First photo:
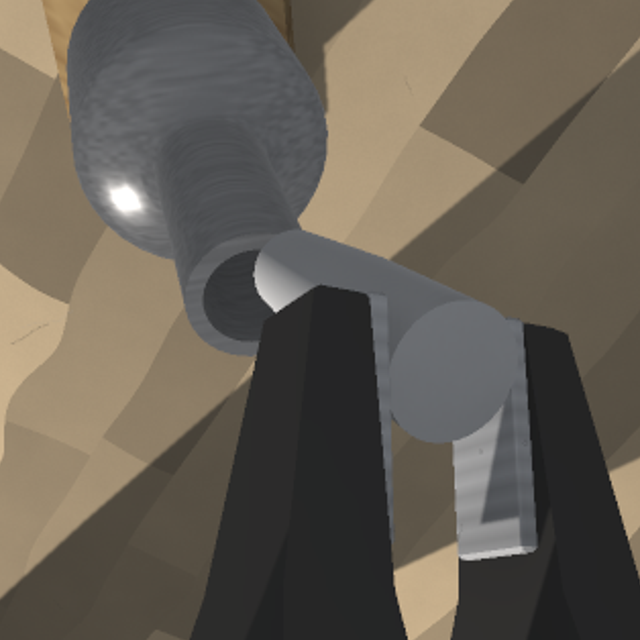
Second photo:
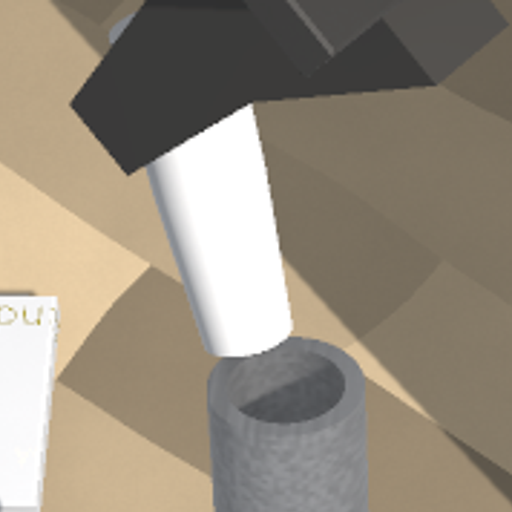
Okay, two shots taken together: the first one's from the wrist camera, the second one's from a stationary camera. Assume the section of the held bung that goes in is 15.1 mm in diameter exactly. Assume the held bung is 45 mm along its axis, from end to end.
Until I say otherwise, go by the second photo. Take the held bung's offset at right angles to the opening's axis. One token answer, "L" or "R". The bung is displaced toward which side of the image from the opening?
L
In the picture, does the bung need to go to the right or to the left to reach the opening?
It needs to go to the right.
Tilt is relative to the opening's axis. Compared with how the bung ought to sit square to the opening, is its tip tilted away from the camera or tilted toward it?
Toward it
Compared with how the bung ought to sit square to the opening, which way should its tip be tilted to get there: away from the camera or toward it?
Away from the camera
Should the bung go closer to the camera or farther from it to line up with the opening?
Closer
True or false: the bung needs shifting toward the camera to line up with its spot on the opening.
True
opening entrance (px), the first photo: (256, 297)
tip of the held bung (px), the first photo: (293, 271)
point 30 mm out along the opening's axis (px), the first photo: (297, 417)
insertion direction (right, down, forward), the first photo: [-0.26, -0.56, 0.78]
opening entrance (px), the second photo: (285, 385)
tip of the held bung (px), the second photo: (248, 336)
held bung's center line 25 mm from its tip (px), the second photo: (204, 164)
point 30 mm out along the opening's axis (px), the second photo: (277, 201)
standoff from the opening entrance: 3.8 mm
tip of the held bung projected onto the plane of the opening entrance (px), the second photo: (249, 358)
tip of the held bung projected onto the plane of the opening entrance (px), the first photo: (288, 258)
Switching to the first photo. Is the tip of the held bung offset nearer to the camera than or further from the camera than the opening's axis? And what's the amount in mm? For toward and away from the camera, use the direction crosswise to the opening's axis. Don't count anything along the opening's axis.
nearer, 4.2 mm
